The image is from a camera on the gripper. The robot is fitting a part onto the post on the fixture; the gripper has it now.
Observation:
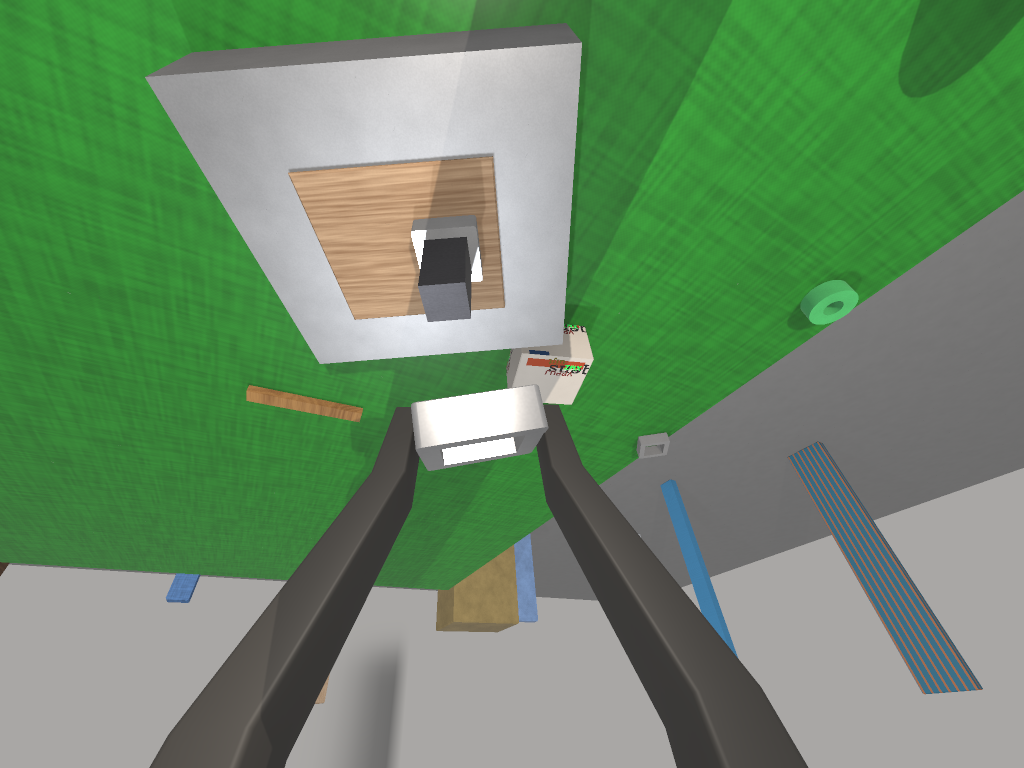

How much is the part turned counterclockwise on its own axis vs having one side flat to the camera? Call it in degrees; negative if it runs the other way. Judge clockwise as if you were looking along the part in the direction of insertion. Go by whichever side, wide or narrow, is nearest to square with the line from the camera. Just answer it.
-4
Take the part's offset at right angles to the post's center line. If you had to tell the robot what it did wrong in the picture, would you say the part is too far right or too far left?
I'd say it's too far right.
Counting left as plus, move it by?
12.2 mm
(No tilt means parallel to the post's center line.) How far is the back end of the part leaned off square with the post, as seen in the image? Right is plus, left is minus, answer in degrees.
10°
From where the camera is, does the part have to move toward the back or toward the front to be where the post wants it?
back
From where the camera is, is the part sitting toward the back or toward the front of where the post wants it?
front
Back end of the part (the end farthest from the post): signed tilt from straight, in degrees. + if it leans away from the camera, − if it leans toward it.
19°
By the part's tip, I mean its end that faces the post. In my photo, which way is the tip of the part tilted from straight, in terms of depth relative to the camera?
Toward the camera
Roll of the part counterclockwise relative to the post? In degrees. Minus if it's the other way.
-6
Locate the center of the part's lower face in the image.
(475, 412)
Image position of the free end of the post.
(445, 303)
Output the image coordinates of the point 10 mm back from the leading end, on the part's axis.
(481, 444)
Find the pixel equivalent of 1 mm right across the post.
2.1
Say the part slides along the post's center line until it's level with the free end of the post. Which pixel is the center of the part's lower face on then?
(474, 253)
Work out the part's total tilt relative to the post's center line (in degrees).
21
